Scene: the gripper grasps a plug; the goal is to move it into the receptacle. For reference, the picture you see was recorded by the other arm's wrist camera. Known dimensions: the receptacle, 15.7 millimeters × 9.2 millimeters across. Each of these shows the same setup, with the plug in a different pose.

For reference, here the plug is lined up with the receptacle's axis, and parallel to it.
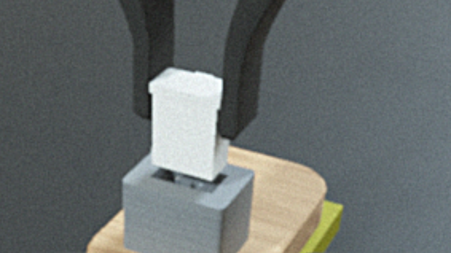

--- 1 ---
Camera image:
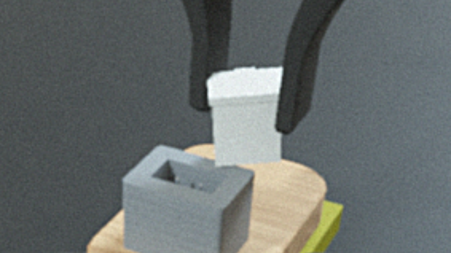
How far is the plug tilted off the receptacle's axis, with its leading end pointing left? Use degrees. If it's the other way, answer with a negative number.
-5
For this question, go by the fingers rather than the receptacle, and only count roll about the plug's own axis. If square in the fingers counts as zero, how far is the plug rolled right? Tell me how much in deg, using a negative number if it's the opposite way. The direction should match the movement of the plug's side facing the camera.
+27
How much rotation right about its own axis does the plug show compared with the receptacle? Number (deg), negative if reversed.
+27
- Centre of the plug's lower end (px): (246, 153)
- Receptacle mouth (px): (189, 175)
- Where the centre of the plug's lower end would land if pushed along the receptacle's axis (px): (246, 159)
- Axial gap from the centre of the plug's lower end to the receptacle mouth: 2 mm
